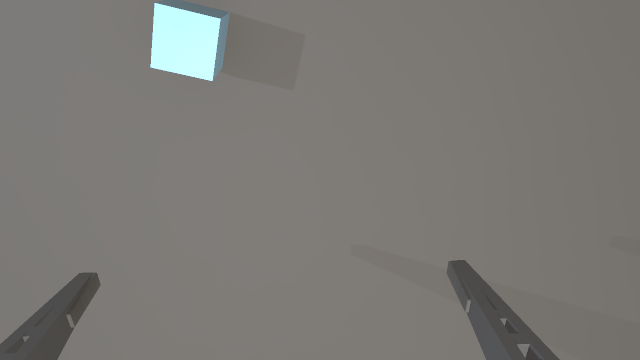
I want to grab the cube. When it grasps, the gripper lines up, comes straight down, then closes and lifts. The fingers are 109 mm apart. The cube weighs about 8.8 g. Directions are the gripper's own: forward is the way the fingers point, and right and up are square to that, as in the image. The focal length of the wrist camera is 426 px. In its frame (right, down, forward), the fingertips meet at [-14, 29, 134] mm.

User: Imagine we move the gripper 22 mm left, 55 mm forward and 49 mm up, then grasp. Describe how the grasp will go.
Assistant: A finger catches its edge, and pushes it aside.

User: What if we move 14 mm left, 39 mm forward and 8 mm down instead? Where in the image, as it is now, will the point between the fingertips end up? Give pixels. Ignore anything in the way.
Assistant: [247, 225]

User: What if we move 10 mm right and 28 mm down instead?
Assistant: [309, 336]

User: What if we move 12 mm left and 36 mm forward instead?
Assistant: [248, 213]

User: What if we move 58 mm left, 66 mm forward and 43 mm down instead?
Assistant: [169, 258]

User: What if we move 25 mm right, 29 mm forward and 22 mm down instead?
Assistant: [344, 267]

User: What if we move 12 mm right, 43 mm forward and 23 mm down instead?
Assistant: [310, 249]
